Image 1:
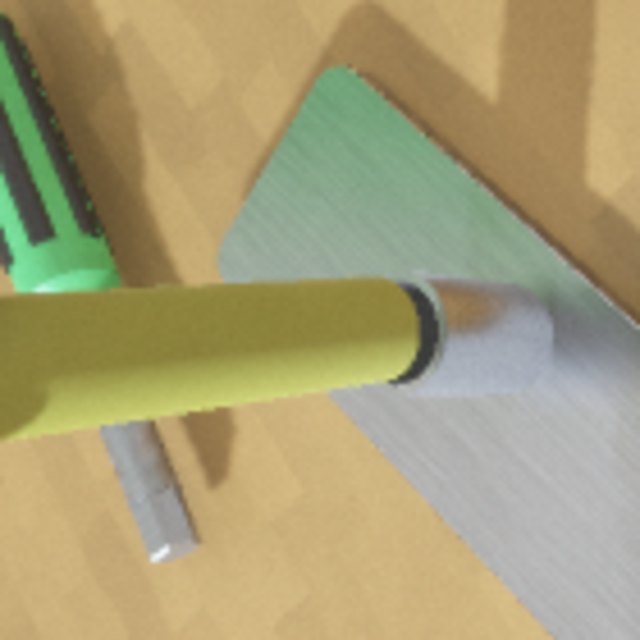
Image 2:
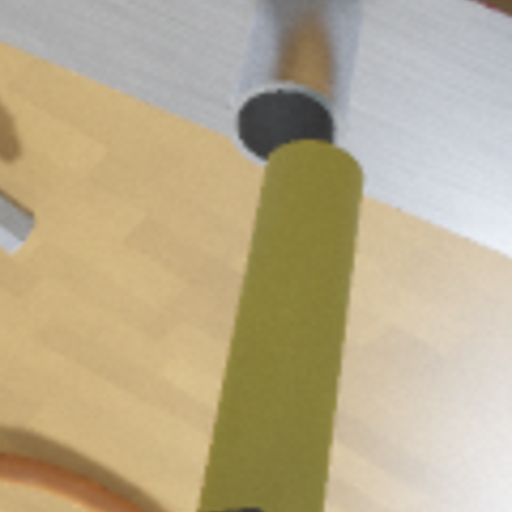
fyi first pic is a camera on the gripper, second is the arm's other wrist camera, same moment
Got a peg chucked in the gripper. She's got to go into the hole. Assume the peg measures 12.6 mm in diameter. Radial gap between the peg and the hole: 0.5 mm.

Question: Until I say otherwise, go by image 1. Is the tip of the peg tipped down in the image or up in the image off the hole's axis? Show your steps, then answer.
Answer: Tip at (383, 328)
30 mm back along its center line: (183, 349)
If it were straight, that would be at (189, 317)
The difference has a component of 32.4 px down in the image
At about 10.1 px/mm, that's 32.4 / 10.1 = 3.2 mm
Its tail end leans asin(3.2 / 30) = 6° that way, so its tip points up in the image
=> up

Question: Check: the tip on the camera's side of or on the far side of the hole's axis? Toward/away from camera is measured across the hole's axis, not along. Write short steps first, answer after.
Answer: Image 1: tip at (383, 328), hole at (396, 332)
Image 2: tip at (315, 168), hole at (285, 129)
Let g be the gap along the axis, d the offset away from image 1's camera, and s the offset downward in image 1
s ≈ -0.4 mm
In image 1 it looks 1.5 mm out along the axis: 0.62 g + 0.79 d = 1.5
In image 2 it looks 4.7 mm across the axis (right is positive): -0.94 d + 0.35 s = 4.7
Solving: g = 9.0 mm, d = -5.1 mm
=> camera's side

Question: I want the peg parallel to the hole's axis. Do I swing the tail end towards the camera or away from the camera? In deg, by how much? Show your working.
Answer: If it were straight, the peg would be seen about 39° from end-on
It's seen about 41° from end-on
Its tail end leans 41 - 39 = 2° away from the camera, so its tip points towards the camera
=> 2° towards
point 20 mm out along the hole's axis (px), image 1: (285, 326)
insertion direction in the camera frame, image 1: [0.47, 0.02, 0.88]
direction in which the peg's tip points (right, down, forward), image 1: [0.49, -0.08, 0.87]
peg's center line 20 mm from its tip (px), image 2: (295, 294)
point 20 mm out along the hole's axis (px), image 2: (264, 232)
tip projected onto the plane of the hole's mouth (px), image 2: (322, 123)
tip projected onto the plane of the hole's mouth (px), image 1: (428, 331)

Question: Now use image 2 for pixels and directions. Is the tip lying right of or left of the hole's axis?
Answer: right

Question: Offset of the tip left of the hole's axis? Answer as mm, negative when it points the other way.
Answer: -4.7
